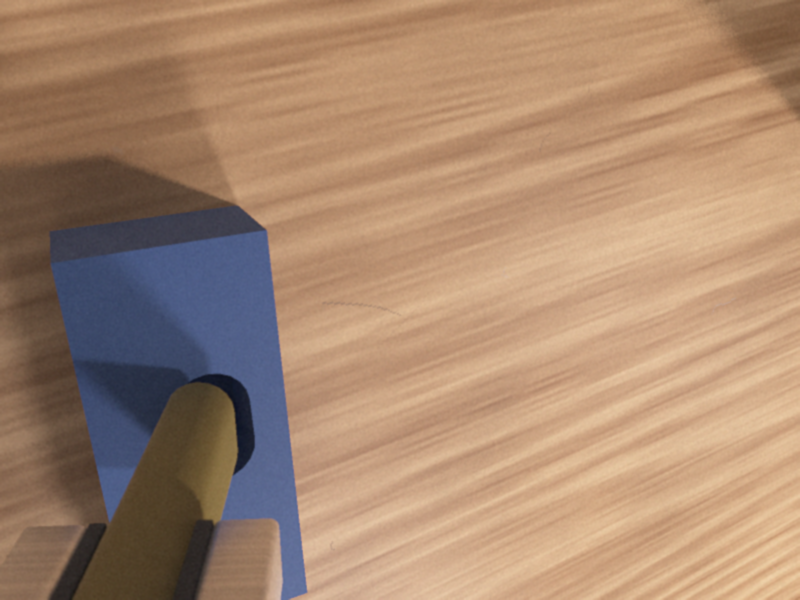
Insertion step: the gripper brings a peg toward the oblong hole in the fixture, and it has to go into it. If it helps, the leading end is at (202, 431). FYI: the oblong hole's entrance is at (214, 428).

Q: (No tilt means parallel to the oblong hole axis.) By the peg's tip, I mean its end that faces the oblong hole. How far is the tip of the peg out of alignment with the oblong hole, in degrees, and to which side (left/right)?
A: 21 degrees, right

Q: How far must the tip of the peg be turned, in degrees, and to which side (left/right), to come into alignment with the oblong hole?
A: 21 degrees, left

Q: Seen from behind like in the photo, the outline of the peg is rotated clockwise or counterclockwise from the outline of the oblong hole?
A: clockwise

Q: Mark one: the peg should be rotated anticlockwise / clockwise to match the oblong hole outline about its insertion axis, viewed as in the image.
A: anticlockwise

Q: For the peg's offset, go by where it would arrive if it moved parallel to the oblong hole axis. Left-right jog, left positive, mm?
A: -2 mm

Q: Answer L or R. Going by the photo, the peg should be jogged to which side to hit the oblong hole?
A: R

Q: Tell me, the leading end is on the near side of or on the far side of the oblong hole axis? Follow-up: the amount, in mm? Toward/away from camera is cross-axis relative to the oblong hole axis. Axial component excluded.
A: near side, 2 mm

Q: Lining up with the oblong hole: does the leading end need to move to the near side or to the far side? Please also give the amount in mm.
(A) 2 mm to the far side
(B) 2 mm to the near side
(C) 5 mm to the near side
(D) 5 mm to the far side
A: A

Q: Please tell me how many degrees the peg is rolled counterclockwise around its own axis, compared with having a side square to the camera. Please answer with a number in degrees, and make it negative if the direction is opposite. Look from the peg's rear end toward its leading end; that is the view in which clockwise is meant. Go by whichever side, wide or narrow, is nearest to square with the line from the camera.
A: 22
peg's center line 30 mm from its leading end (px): (158, 554)
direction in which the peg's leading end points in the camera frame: [-0.06, -0.36, 0.93]
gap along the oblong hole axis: 3 mm
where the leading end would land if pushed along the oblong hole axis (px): (199, 423)
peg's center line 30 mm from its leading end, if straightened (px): (245, 537)
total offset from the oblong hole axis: 3 mm
